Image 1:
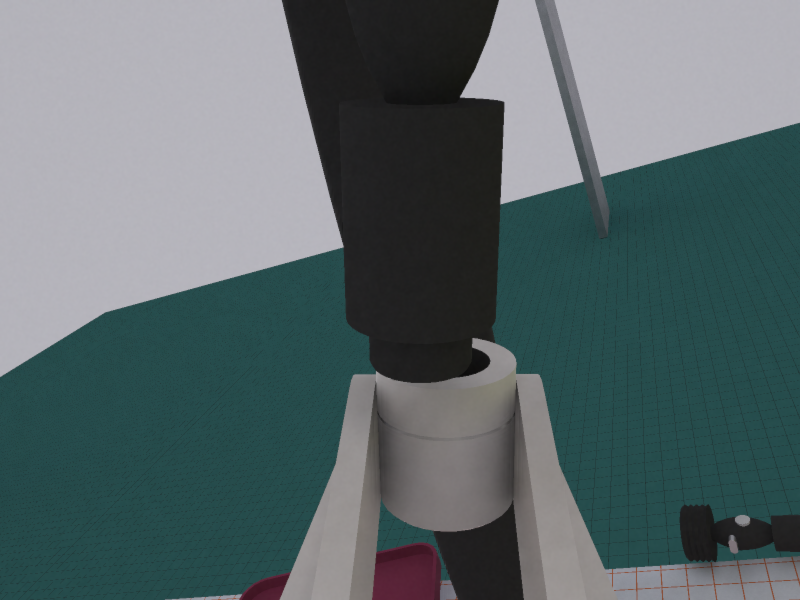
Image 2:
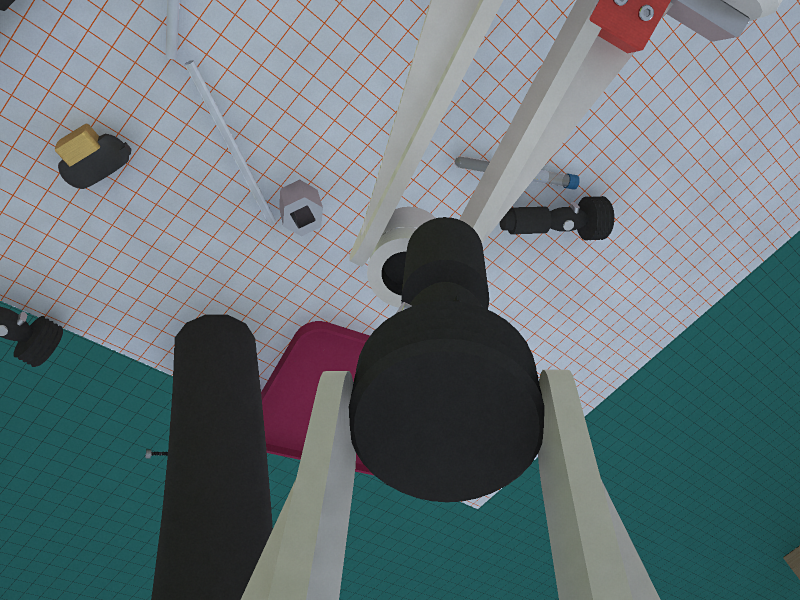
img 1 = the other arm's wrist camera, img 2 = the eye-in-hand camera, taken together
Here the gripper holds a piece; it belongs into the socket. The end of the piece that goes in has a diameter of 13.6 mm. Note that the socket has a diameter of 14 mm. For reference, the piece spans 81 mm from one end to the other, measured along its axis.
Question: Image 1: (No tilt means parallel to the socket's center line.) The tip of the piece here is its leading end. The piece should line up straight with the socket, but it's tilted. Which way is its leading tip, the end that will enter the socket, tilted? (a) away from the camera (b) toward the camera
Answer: a
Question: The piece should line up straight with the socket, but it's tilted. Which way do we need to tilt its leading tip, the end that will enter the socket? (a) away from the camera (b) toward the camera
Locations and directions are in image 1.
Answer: b
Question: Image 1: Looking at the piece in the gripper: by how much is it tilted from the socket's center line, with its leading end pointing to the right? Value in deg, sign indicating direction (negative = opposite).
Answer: -1
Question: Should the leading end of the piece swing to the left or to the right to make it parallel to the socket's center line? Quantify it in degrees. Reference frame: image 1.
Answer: right, 1°
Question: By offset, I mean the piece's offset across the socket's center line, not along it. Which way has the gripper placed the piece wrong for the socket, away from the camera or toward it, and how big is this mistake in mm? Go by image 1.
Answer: Toward the camera, 16 mm.
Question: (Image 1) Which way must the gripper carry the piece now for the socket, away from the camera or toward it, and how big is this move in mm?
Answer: Away from the camera, 16 mm.
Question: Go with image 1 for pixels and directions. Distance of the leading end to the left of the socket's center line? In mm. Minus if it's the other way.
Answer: 4
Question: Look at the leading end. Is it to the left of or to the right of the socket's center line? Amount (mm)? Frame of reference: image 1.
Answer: left, 4 mm
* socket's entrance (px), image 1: (445, 360)
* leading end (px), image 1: (420, 361)
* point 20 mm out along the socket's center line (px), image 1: (444, 235)
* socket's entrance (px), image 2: (406, 274)
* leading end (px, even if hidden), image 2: (444, 243)
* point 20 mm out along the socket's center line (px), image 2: (403, 309)
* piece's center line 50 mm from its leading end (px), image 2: (445, 336)
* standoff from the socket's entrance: 6 mm
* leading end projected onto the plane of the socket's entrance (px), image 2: (444, 233)
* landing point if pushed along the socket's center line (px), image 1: (421, 404)
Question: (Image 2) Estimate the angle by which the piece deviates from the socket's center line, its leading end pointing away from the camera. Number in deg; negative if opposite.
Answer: 2
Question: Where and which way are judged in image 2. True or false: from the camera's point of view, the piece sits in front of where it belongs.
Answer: True
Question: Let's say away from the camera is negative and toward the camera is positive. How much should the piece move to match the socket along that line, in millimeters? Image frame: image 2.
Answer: -13 mm
